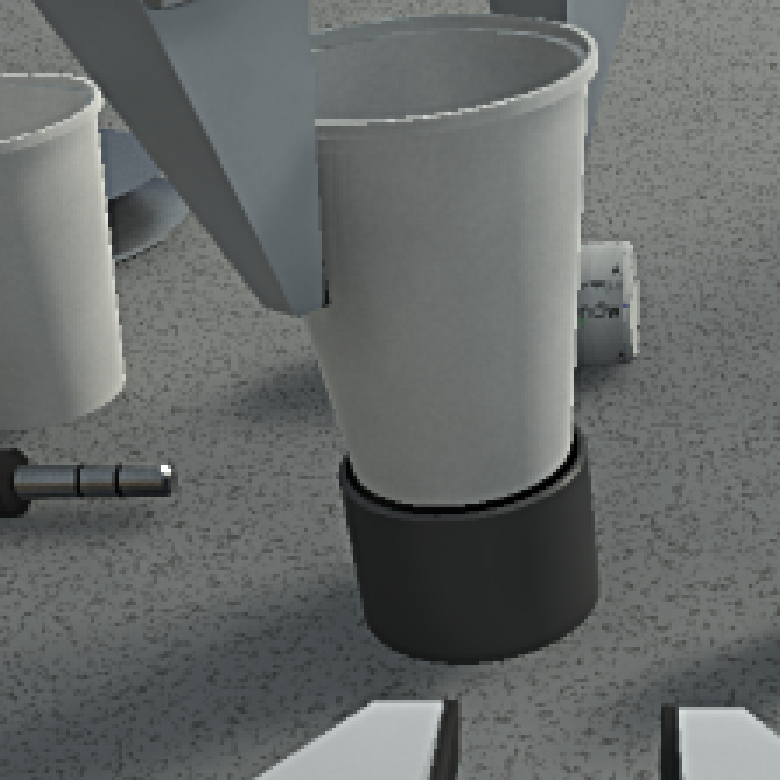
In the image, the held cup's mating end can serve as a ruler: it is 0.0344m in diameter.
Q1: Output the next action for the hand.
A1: It's lined up and straight, so slide it straight in.
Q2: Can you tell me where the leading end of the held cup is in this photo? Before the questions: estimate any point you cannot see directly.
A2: (462, 450)
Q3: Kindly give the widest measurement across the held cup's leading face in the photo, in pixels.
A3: 218 px
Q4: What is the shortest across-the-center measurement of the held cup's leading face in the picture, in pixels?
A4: 101 px
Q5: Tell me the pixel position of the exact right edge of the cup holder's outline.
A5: (578, 439)
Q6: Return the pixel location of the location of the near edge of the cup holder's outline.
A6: (470, 512)
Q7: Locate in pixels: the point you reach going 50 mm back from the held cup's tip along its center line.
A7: (418, 139)
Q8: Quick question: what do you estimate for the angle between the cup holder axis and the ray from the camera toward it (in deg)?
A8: 62 deg
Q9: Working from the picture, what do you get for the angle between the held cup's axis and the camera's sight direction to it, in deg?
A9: 62 deg
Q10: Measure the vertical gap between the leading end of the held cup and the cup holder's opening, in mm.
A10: 0.8 mm
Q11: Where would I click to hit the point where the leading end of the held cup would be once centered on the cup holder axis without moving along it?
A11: (462, 450)
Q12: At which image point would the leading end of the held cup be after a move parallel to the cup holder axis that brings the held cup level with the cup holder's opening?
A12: (462, 455)
